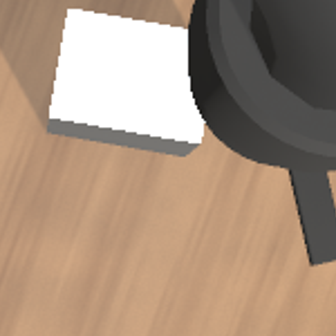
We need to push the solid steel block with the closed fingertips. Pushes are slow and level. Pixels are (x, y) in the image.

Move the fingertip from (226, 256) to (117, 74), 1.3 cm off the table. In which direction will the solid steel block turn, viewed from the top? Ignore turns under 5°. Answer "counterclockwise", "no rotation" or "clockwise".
counterclockwise
